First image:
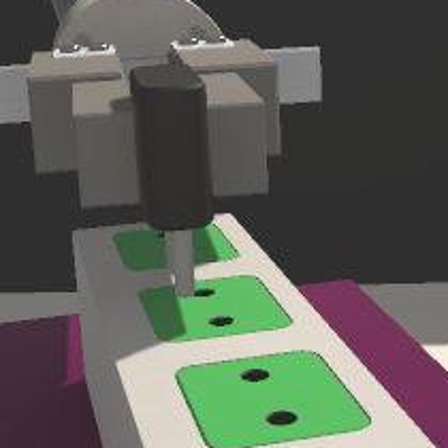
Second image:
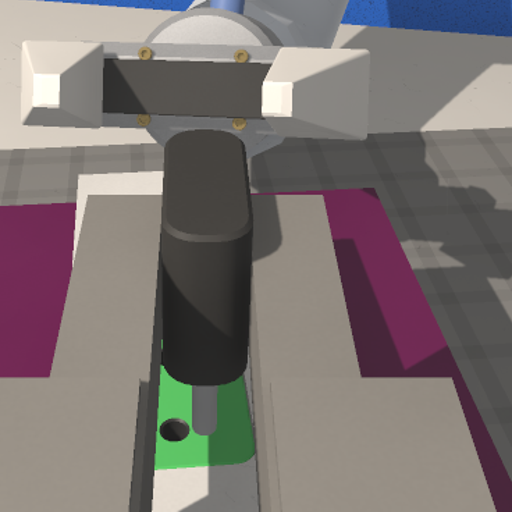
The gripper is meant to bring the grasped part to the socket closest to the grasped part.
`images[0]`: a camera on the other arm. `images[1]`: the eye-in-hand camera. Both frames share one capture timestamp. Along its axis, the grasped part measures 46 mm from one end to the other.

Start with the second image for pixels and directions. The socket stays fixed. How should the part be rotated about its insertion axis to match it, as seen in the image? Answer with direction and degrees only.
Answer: counterclockwise 4 degrees

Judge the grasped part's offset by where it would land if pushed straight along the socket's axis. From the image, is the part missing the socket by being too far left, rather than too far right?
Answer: No

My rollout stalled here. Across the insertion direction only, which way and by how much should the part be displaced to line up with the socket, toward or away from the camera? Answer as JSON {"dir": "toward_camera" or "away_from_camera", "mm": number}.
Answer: {"dir": "away_from_camera", "mm": 4.6}
